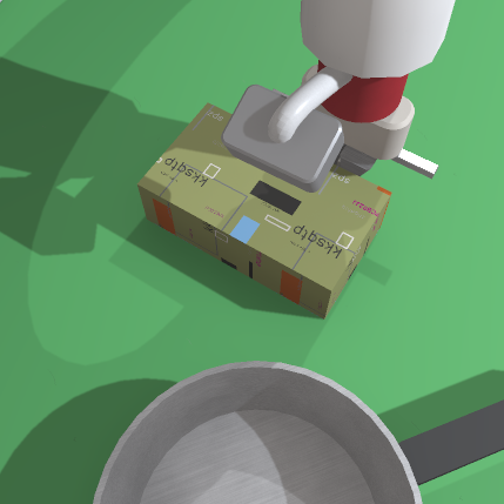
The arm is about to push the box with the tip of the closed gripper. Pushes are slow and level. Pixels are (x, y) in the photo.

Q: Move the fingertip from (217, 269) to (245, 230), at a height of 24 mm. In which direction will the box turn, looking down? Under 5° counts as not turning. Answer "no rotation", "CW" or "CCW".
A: no rotation
